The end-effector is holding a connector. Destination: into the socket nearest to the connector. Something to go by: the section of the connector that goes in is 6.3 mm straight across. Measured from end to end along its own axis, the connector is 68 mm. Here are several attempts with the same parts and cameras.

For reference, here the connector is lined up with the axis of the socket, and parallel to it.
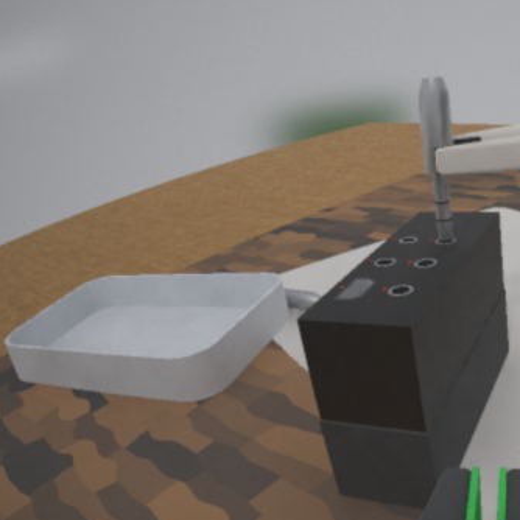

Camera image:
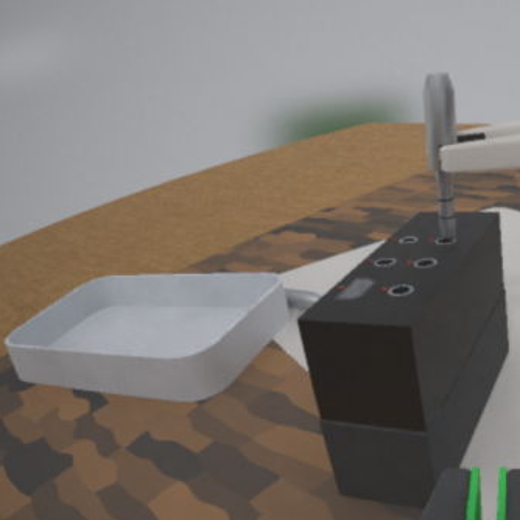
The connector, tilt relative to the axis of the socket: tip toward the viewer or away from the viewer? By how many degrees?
Away, 2°

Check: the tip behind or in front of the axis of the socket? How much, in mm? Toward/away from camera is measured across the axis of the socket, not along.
In front, 1.6 mm

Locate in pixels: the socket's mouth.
(445, 240)

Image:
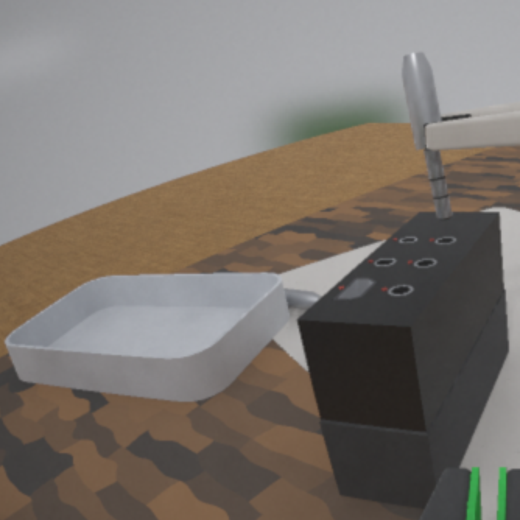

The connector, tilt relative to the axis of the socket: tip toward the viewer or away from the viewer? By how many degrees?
Toward, 6°

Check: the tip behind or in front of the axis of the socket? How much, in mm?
In front, 4.4 mm

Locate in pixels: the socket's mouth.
(445, 240)

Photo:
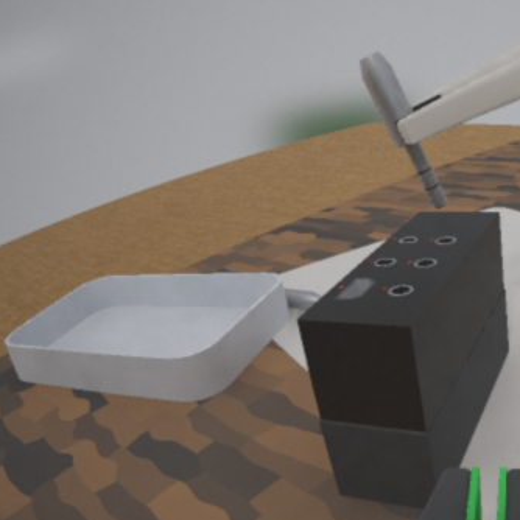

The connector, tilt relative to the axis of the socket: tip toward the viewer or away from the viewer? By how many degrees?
Away, 4°

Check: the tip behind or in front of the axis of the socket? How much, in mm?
In front, 1.2 mm

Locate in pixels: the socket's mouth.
(445, 240)
